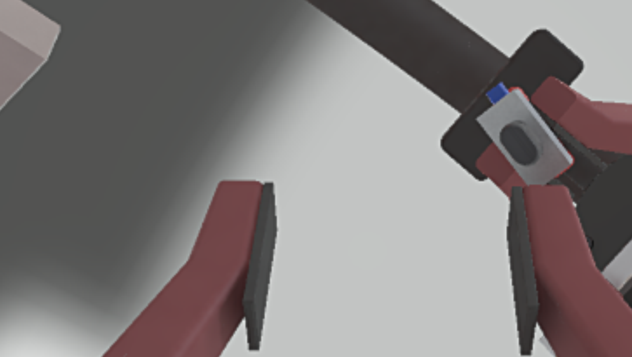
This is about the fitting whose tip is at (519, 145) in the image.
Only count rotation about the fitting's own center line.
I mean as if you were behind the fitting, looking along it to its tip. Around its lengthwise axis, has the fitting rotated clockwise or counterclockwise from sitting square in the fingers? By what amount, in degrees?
12.0° counterclockwise

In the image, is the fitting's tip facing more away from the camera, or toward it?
Toward
